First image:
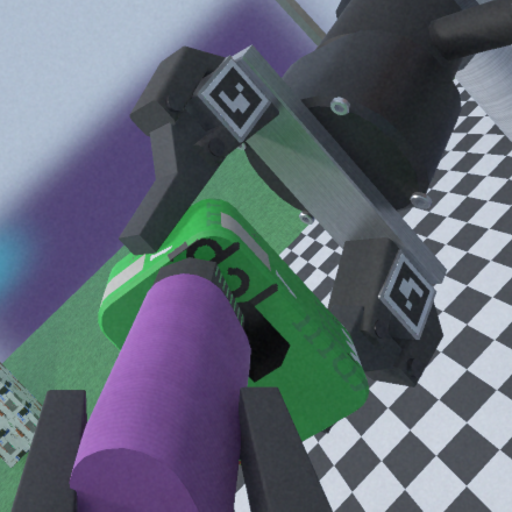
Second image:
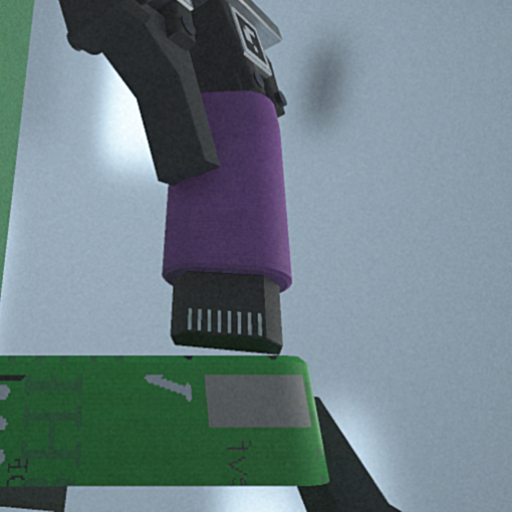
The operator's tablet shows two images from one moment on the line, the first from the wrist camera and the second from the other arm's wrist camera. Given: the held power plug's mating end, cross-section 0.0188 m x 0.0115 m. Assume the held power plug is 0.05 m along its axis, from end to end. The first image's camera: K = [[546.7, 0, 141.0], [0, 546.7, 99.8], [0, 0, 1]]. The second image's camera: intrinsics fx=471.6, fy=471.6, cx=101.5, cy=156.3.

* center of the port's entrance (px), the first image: (247, 338)
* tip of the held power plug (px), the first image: (205, 297)
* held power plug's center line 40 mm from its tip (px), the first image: (162, 456)
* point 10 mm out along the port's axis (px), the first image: (251, 372)
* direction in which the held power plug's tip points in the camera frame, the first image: [0.26, -0.21, 0.94]
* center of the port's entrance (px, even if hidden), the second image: (141, 361)
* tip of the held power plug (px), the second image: (224, 343)
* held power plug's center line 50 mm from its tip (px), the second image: (224, 115)
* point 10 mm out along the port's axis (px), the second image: (138, 301)
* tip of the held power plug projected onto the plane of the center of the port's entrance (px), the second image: (226, 361)
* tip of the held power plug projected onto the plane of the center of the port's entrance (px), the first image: (205, 289)
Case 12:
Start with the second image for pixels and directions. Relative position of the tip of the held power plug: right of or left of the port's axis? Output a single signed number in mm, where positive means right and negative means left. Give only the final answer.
14.5
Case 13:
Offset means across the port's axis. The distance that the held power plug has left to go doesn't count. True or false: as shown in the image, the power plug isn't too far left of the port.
True
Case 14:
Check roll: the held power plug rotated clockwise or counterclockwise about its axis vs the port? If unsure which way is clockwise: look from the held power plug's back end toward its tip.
clockwise
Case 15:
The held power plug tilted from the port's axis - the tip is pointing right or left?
left
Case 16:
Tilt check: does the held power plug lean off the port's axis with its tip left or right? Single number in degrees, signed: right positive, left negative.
-6.9
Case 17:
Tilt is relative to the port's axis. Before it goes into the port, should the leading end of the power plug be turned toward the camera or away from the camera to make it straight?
away
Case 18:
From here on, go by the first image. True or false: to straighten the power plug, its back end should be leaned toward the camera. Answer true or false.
false
